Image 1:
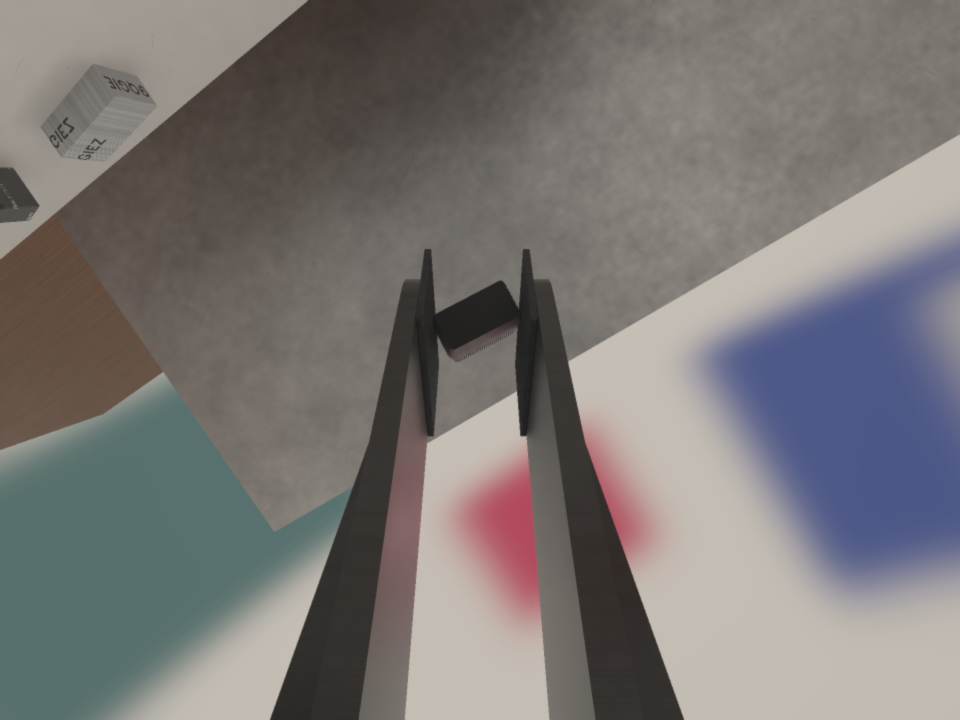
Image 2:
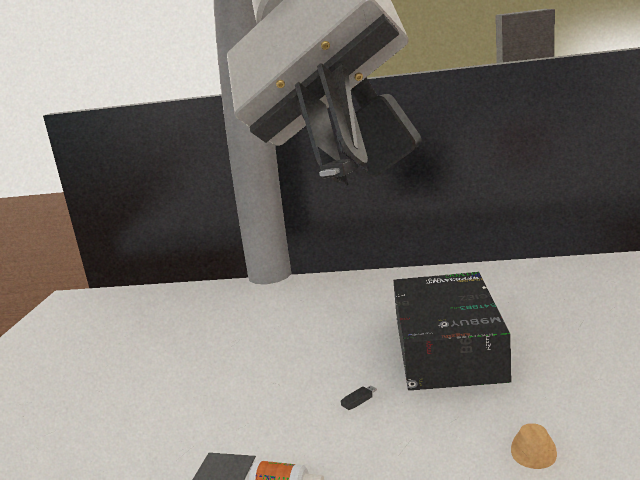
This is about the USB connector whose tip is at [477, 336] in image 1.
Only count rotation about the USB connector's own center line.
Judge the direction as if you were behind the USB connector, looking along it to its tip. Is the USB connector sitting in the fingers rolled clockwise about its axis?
no
